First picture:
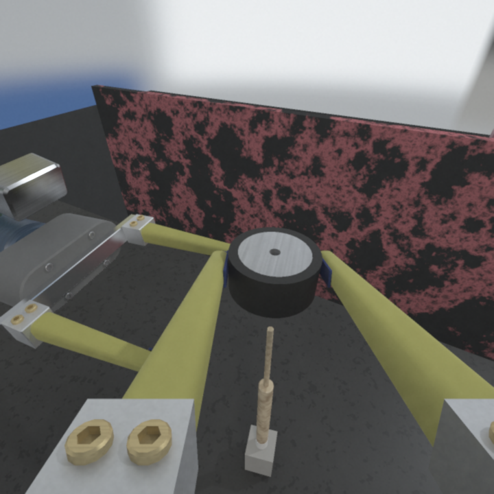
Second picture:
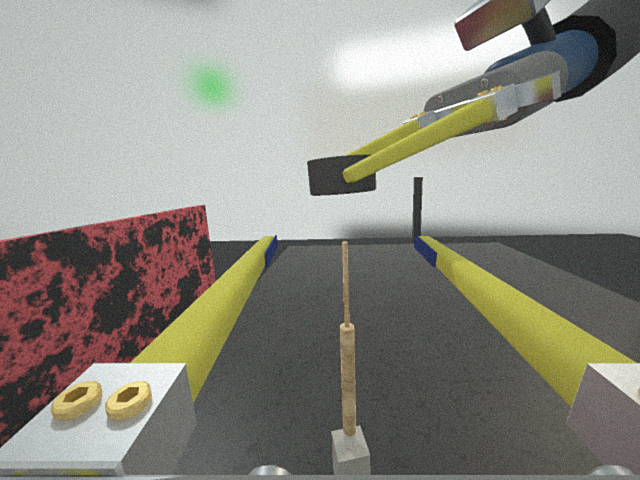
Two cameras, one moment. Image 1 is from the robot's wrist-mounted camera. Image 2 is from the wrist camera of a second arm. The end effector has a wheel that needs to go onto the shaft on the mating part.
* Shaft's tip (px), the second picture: (344, 242)
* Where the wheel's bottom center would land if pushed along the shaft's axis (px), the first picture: (268, 327)
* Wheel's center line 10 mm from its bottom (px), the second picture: (341, 175)
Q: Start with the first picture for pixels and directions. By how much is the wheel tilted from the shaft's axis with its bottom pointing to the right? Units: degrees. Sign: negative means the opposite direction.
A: -1
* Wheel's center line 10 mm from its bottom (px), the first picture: (273, 269)
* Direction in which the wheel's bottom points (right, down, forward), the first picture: [-0.03, 0.81, 0.59]
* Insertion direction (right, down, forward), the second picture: [0.04, 0.98, 0.20]
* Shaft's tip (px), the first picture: (270, 328)
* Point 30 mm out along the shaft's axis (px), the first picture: (273, 288)
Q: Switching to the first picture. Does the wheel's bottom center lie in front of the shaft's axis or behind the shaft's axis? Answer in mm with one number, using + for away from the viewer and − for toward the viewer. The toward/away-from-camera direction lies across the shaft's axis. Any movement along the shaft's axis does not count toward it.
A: 1
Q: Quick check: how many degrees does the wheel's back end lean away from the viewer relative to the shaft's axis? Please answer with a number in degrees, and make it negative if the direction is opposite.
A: 2
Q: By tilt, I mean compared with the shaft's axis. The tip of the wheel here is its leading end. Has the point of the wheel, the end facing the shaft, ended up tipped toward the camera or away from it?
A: Toward the camera
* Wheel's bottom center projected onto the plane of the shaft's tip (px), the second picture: (344, 242)
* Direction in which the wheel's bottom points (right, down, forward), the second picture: [0.09, 0.98, 0.19]
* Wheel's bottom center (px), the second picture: (343, 192)
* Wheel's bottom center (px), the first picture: (271, 286)
